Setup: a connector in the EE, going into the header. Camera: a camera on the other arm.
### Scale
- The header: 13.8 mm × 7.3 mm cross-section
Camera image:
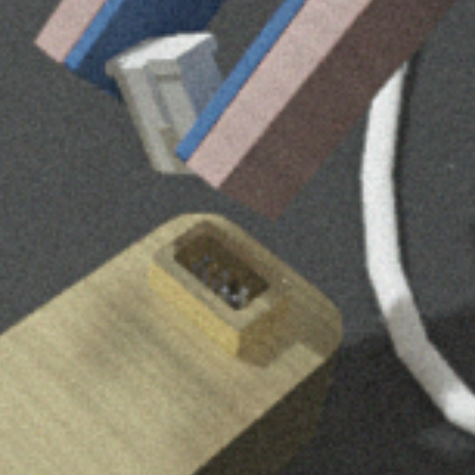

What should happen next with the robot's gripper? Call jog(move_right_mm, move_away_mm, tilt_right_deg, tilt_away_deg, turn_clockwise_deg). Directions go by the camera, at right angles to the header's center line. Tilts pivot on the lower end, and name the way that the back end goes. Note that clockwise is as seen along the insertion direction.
jog(4.1, -3.3, 25, -22, 5)
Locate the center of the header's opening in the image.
[221, 271]
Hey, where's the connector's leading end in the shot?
[201, 162]
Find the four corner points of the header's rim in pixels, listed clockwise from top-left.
[169, 256], [205, 231], [272, 286], [237, 313]
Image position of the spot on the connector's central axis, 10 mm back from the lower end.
[174, 94]
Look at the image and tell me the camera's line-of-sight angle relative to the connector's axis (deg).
70
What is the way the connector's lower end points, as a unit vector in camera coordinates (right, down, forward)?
[0.33, 0.84, 0.42]
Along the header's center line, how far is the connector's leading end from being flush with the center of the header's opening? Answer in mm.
18.4 mm
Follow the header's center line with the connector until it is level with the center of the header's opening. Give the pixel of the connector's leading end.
[194, 251]
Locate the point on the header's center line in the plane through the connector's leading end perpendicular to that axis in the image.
[230, 183]
